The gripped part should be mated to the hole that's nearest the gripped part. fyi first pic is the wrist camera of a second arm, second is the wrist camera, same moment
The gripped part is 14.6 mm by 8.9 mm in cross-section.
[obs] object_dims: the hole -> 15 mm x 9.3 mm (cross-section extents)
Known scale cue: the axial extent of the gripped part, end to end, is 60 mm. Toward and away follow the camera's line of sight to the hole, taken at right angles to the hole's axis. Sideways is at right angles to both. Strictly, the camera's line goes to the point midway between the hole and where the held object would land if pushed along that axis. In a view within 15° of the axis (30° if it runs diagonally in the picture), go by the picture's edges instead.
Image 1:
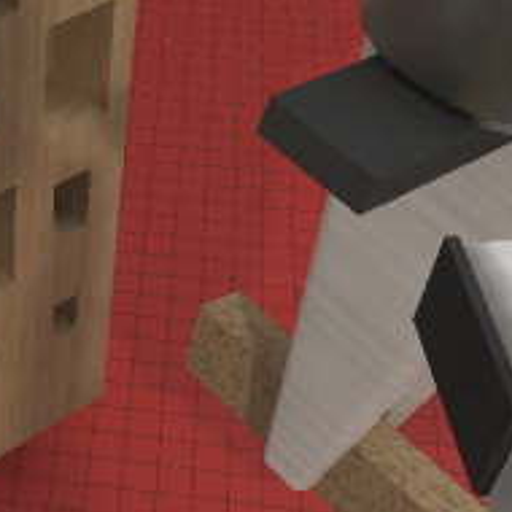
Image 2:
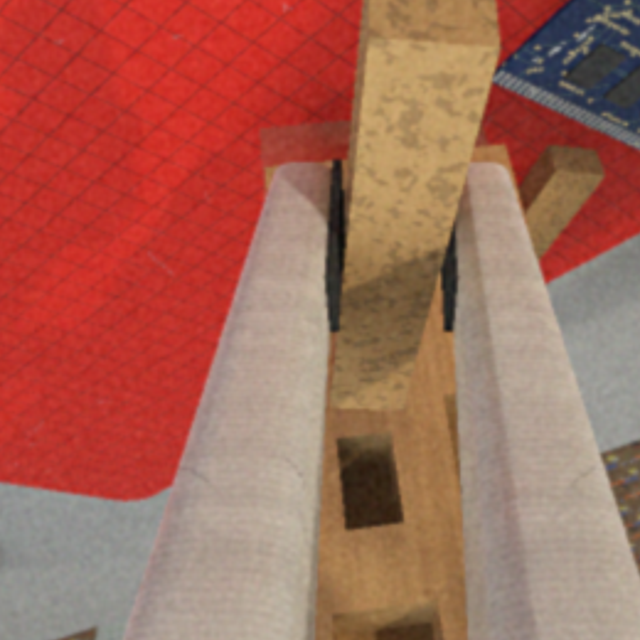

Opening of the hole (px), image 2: (369,479)
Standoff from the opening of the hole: 40 mm
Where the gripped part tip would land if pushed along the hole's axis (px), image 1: (70,214)

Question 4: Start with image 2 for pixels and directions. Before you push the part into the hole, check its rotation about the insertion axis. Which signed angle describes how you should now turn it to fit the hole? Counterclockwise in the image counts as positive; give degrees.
+8°
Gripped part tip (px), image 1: (211,328)

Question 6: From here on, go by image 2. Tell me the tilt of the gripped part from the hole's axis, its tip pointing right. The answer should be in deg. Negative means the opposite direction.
-5

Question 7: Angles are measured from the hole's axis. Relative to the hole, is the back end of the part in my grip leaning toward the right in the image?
Yes
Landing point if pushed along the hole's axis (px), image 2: (368,465)
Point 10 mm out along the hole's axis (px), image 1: (104,232)
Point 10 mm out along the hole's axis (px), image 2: (369,457)

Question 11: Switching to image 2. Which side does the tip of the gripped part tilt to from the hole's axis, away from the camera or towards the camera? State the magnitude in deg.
0°
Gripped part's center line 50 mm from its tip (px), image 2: (415,72)
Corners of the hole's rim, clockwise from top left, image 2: (335,438), (391,431), (404,522), (345,531)
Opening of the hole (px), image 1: (71,205)
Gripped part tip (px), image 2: (367,354)

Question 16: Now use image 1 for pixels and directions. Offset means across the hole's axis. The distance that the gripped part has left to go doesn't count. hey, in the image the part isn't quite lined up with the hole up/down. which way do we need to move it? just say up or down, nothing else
up

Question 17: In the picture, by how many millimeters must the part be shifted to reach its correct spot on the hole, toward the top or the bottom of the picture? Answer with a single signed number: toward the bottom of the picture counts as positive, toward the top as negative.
-2 mm
